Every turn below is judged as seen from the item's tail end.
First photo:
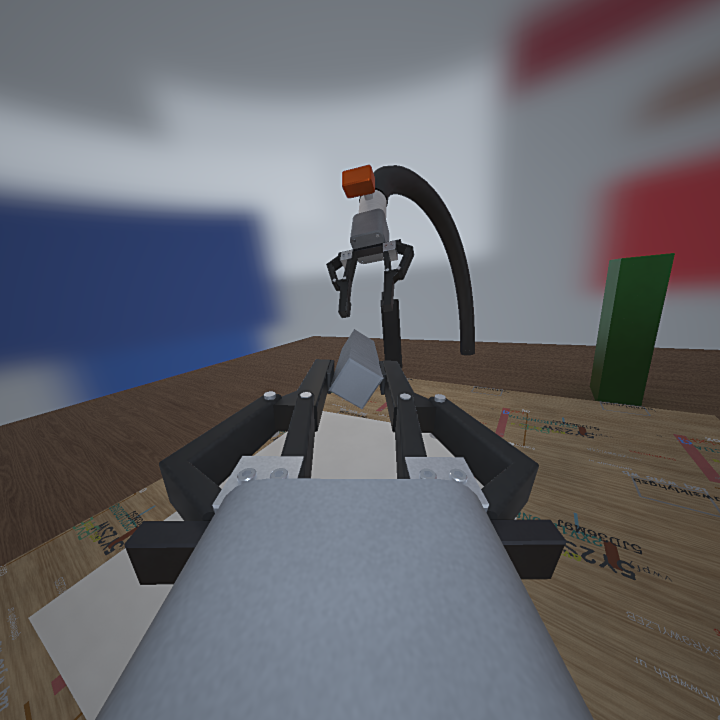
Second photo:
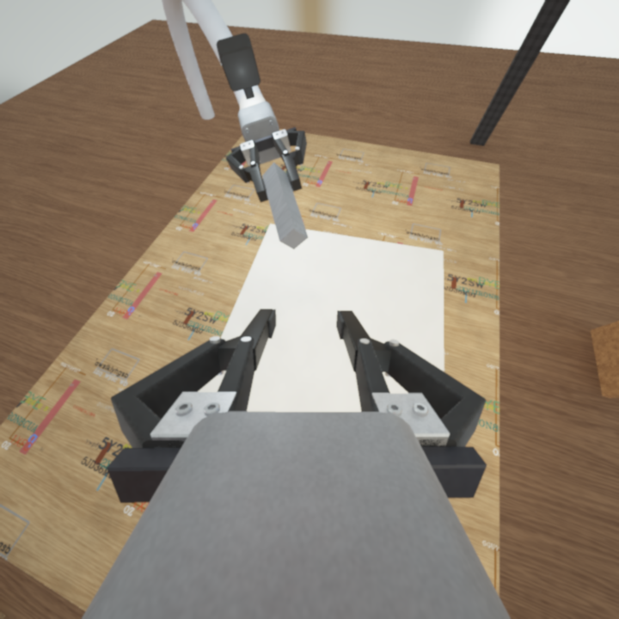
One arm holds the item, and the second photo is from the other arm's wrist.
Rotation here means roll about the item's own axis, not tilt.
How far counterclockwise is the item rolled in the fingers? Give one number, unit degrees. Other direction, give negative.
-31
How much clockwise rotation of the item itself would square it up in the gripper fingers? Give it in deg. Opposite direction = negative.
-31
